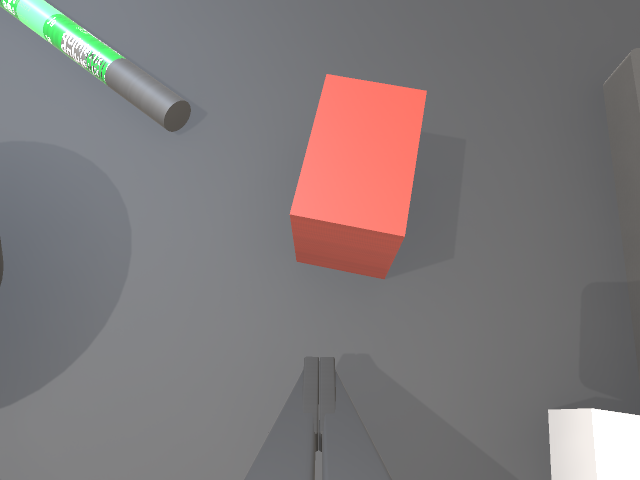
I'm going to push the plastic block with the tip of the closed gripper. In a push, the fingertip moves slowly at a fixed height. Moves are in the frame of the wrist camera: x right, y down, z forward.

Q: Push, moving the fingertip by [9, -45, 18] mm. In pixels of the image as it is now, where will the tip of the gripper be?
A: [343, 233]

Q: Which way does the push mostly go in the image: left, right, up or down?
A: up

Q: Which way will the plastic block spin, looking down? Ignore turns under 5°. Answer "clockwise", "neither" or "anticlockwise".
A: neither

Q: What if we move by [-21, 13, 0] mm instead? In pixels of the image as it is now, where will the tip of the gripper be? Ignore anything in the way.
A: [258, 402]

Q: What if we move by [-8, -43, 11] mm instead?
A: [296, 239]

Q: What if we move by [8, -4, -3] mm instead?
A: [342, 355]

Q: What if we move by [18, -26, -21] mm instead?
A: [380, 297]

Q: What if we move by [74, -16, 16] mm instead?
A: [514, 310]
